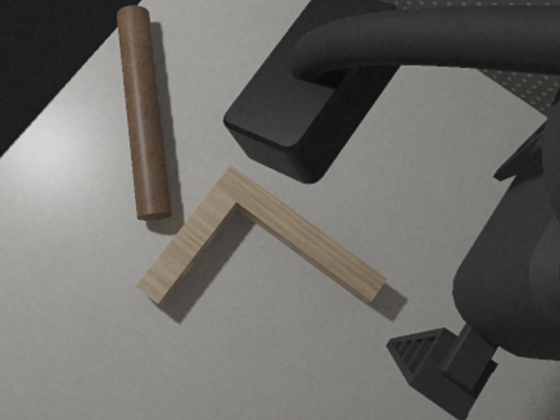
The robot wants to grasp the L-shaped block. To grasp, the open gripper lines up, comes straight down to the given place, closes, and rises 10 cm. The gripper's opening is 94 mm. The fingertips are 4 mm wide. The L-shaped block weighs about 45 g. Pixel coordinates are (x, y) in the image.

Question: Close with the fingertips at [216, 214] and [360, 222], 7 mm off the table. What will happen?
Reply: A finger hits the L-shaped block on the way in.
